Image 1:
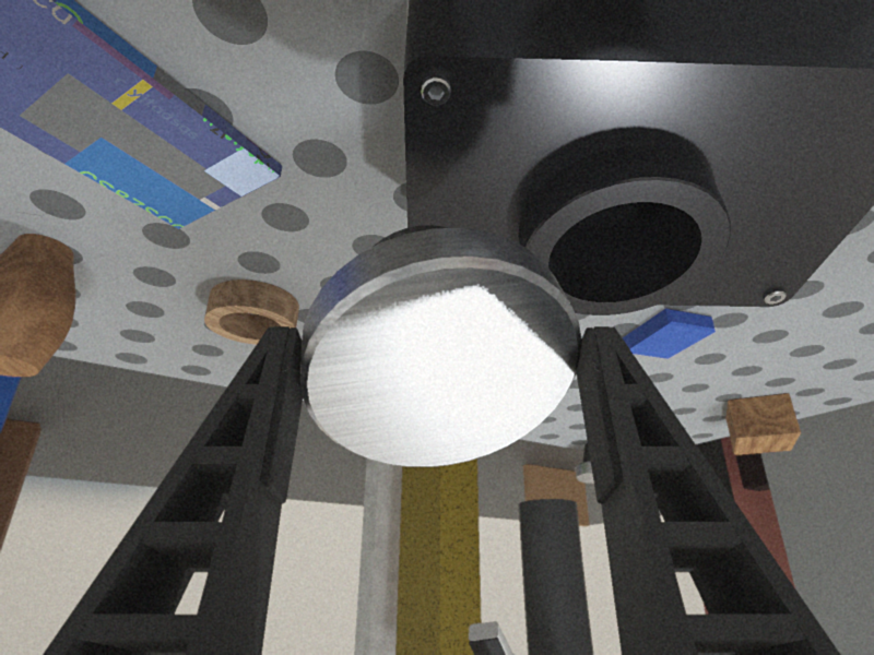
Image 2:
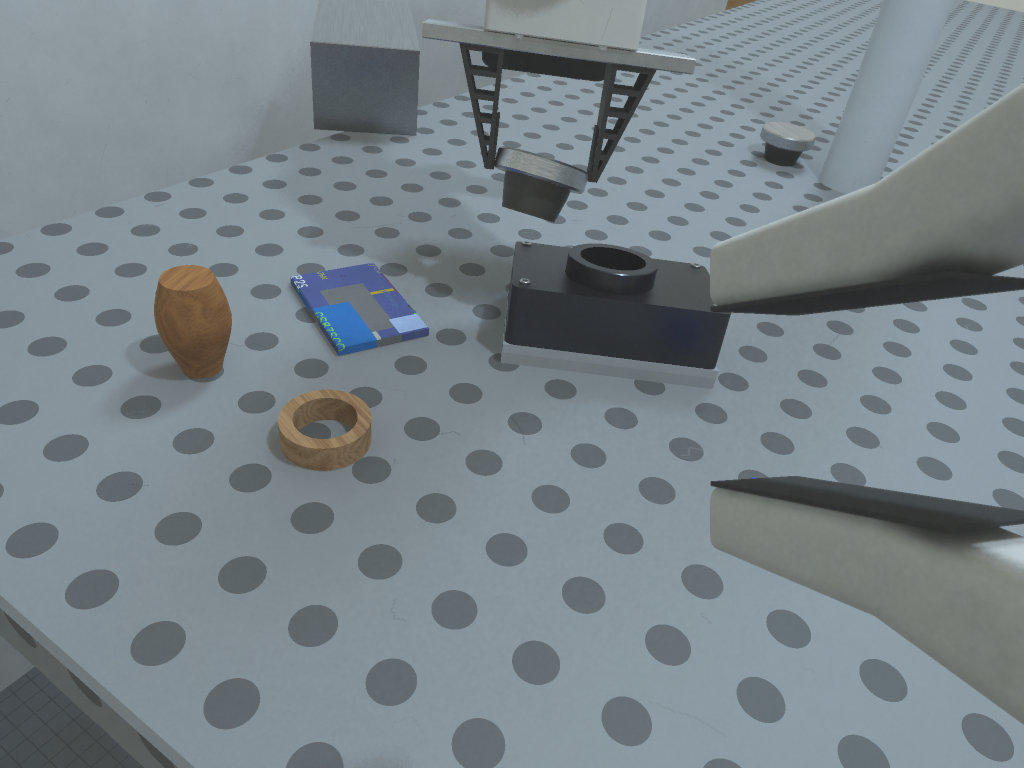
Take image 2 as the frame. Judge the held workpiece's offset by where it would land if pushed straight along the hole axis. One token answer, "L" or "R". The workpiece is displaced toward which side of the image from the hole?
L

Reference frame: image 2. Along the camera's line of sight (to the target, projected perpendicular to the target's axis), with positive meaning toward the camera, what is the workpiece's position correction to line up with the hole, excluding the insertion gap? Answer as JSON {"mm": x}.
{"mm": 2.2}

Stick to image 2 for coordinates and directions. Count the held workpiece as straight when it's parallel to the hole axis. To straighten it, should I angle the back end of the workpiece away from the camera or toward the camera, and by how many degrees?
Toward the camera, 16 degrees

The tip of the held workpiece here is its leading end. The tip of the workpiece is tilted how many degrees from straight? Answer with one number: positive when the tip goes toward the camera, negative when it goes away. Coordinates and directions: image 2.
+16°

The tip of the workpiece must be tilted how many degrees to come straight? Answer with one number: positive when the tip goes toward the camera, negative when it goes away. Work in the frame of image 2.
-16°

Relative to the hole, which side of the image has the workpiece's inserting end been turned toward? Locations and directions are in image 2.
Left

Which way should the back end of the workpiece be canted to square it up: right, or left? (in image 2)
It should be canted left.
